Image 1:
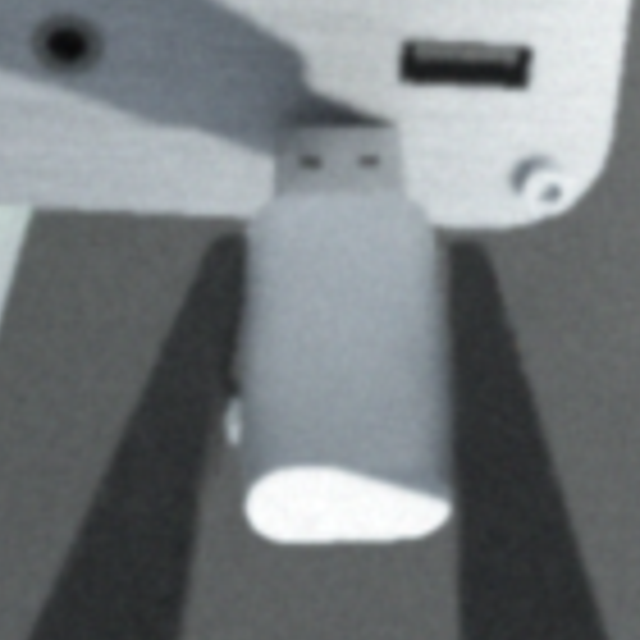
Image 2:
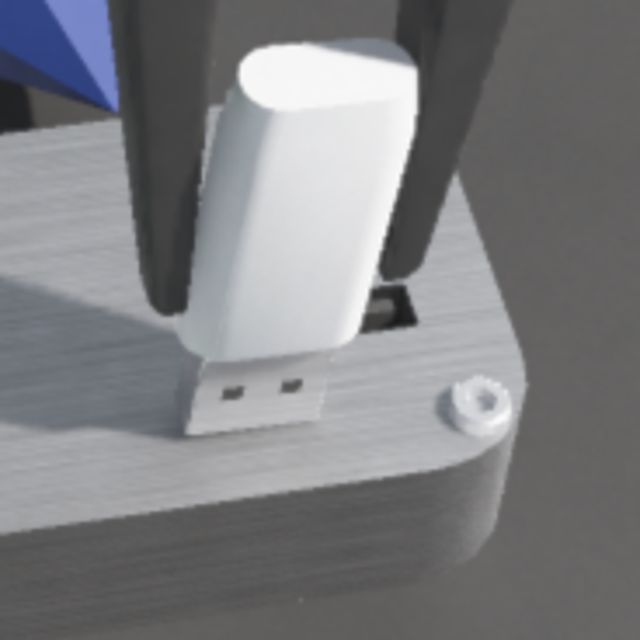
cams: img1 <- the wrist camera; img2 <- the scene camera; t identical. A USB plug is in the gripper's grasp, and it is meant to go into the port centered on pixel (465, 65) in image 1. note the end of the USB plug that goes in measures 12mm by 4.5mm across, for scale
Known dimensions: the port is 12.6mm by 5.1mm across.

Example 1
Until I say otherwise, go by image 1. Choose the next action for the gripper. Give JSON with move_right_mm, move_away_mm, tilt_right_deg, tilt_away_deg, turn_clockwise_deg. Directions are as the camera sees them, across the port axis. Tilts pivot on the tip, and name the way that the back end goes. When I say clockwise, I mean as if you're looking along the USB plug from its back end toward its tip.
{"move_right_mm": 11.8, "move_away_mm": -8.8, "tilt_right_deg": -4, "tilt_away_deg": -1, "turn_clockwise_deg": 1}

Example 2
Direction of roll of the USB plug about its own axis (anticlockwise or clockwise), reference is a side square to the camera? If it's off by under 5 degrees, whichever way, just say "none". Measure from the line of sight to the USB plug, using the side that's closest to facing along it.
none
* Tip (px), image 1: (338,146)
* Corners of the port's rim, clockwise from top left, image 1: (399,37), (535,44), (530,91), (396,85)
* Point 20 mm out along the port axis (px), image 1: (471,191)
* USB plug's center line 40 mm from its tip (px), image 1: (348,463)
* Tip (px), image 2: (245,409)
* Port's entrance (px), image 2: (344,313)
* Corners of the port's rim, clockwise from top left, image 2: (269,301), (405,282), (420,325), (283,345)
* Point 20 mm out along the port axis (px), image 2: (368,167)
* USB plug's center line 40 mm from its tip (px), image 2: (320,106)
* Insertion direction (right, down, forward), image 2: [-0.02, 0.59, 0.81]
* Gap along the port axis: 0.6 mm
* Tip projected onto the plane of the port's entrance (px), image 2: (245,412)
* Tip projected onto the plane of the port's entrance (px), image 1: (338,142)

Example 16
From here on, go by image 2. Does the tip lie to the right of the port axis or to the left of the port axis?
Left

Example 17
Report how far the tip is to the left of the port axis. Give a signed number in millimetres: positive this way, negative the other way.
7.4
